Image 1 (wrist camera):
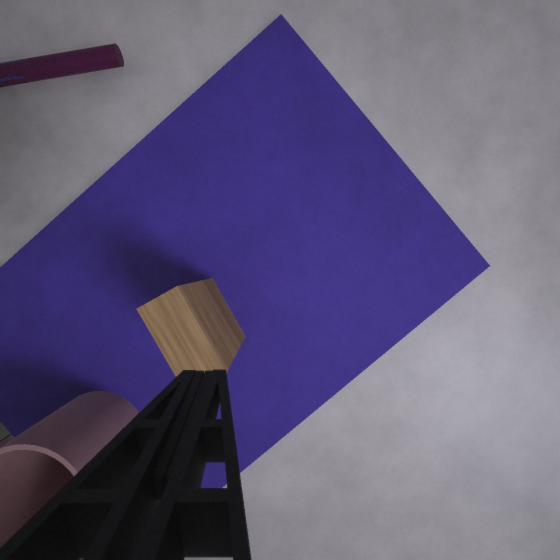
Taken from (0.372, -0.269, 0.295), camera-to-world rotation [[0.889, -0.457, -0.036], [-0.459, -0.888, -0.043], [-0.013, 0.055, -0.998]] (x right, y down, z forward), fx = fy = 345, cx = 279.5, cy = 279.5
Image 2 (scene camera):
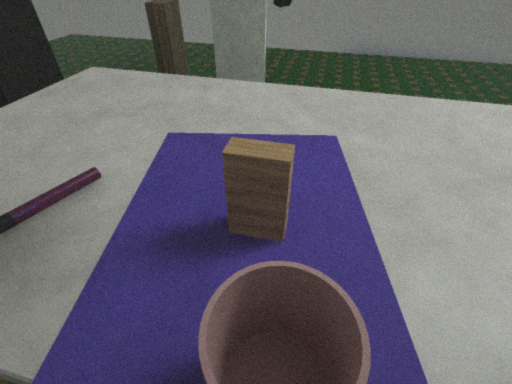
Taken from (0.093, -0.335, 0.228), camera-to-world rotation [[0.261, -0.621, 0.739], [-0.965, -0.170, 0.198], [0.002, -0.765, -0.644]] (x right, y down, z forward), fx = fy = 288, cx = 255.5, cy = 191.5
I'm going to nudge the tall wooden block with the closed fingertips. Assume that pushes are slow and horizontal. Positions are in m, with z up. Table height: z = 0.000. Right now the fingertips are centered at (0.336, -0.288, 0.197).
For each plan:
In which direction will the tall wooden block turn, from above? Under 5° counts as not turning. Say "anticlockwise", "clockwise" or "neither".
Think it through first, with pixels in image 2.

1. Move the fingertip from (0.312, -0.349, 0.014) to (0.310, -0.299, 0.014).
Center of mass: (258, 192)
Path: (325, 221) to (276, 213)
Looking along the push, its line passes 0.012 m right of the center of mass.
Pushing on the right turns it counterclockwise.
Answer: anticlockwise
